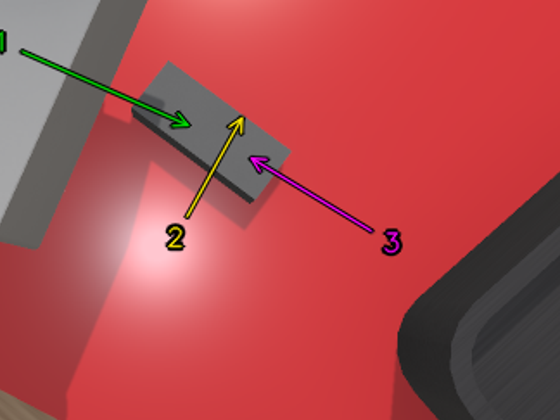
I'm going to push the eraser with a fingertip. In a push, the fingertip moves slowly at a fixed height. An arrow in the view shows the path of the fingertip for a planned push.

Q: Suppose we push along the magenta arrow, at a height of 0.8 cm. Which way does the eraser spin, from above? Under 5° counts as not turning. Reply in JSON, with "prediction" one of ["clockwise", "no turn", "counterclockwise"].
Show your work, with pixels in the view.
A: The push goes from (371, 231) to (251, 158).
In the view, it goes mostly left.
The center of mass is at (209, 133).
The push's line passes through the center of mass.
Pushing left, through the center of mass, slides it with almost no turn.
Answer: {"prediction": "no turn"}
